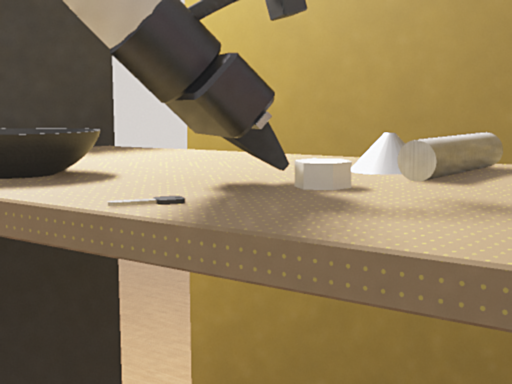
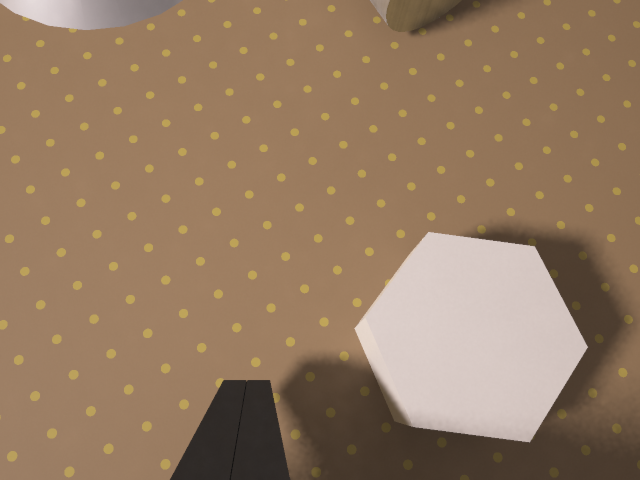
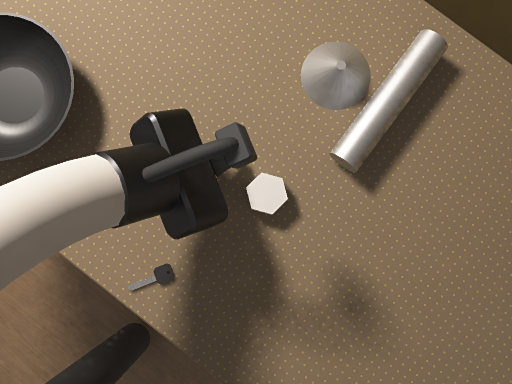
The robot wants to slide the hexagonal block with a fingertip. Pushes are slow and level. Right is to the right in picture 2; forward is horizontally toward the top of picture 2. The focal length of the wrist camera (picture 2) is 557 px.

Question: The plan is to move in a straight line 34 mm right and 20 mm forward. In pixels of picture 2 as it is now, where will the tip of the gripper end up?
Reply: (395, 303)

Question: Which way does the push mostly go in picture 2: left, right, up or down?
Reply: right

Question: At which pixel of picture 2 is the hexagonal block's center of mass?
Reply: (461, 337)

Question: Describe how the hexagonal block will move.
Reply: It slides, and turns clockwise by about 15° (seen from above).
